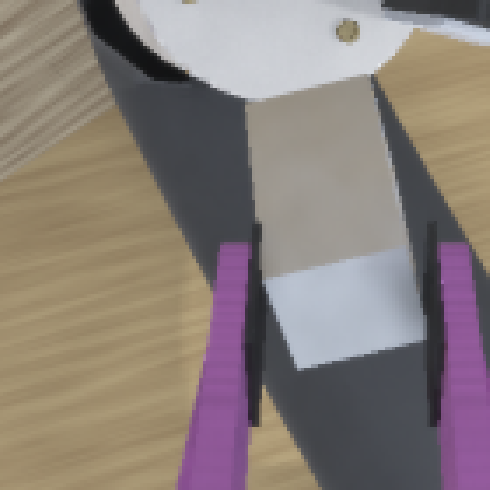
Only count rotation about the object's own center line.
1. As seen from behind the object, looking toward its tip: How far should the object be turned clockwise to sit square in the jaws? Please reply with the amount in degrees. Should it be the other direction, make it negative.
12.5
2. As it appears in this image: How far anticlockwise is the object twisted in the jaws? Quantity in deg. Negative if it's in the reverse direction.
12.5
